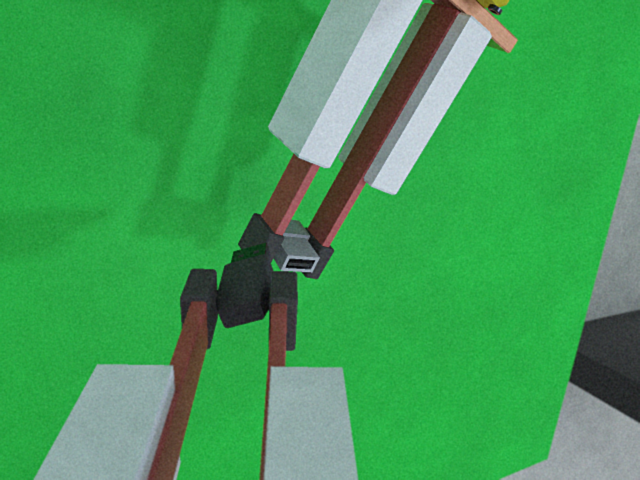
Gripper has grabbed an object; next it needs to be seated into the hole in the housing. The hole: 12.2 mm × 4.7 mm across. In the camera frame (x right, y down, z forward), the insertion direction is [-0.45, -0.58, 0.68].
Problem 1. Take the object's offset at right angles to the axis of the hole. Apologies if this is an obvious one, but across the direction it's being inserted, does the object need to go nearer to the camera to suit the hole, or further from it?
further
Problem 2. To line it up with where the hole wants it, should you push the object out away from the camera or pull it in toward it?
Push out
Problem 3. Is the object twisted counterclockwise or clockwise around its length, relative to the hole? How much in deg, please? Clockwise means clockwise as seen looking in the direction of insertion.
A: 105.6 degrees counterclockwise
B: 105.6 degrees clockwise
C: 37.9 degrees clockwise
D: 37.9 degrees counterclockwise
D
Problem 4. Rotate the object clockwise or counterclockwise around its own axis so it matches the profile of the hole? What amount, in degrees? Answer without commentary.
Clockwise, 37.9 degrees
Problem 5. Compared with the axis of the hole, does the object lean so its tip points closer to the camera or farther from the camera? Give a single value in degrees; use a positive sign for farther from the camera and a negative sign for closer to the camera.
23.4
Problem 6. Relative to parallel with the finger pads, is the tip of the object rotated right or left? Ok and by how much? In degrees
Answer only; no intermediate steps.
0.0 degrees
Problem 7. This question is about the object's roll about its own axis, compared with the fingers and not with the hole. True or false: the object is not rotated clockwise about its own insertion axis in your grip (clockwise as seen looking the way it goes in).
True
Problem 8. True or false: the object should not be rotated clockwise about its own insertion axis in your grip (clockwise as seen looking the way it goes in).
False
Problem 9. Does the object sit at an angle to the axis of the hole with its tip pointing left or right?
Right
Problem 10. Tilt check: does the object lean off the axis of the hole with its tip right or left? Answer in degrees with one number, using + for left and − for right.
-15.4
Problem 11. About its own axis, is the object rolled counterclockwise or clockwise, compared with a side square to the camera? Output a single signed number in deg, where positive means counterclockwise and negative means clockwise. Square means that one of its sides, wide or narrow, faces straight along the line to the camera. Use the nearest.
27.0
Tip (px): (252, 252)
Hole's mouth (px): (300, 264)
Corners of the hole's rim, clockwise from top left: (289, 258), (315, 260), (310, 269), (284, 268)
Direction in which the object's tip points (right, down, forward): [-0.06, -0.42, 0.91]
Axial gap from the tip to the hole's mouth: 4.5 mm
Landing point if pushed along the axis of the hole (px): (247, 244)
